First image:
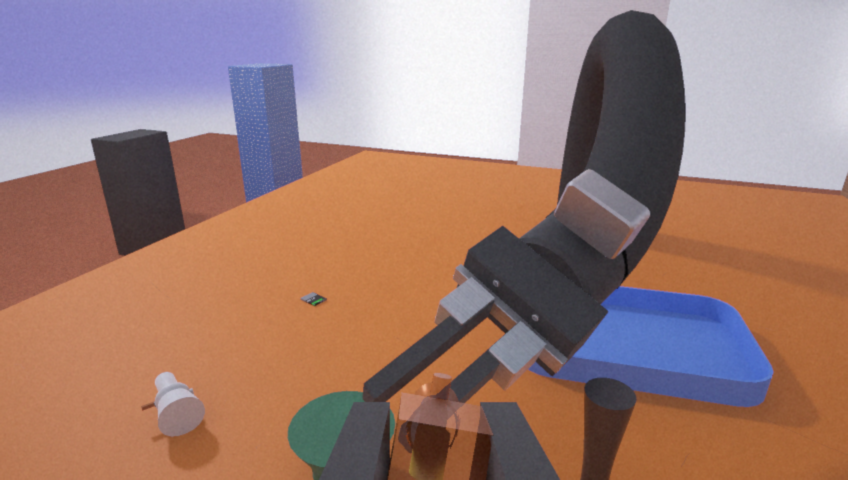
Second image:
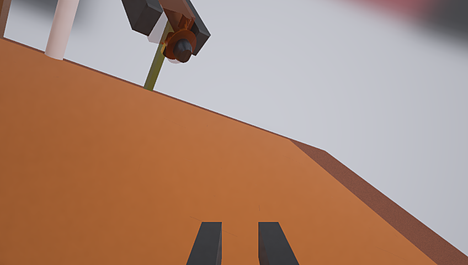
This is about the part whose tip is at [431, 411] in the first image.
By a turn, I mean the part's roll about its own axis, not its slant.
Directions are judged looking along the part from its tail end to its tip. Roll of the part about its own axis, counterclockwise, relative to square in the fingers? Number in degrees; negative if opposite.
-10.0
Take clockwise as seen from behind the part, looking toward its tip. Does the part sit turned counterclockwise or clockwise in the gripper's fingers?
clockwise
